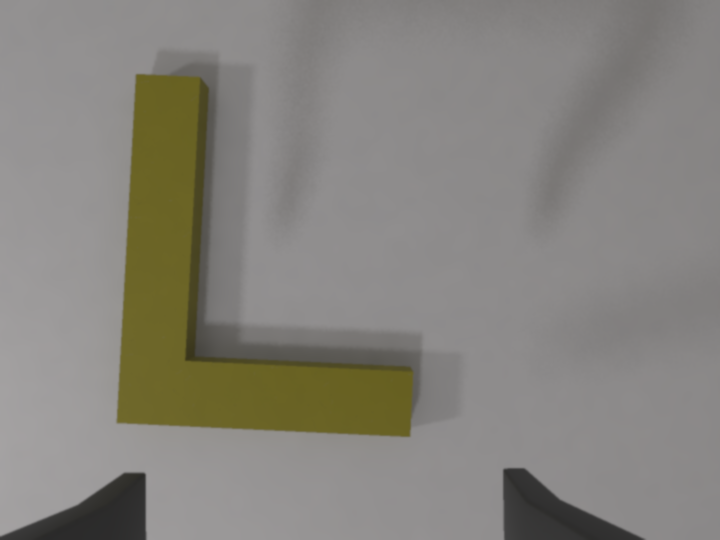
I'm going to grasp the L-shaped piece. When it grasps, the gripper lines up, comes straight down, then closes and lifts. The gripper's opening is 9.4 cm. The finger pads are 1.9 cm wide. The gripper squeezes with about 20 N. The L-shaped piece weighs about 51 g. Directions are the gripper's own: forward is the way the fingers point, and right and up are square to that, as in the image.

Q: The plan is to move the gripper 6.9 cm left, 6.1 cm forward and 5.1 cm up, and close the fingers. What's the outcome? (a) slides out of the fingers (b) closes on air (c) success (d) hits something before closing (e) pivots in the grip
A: c

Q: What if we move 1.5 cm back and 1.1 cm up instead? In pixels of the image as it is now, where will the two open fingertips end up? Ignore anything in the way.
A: (114, 494) and (523, 489)
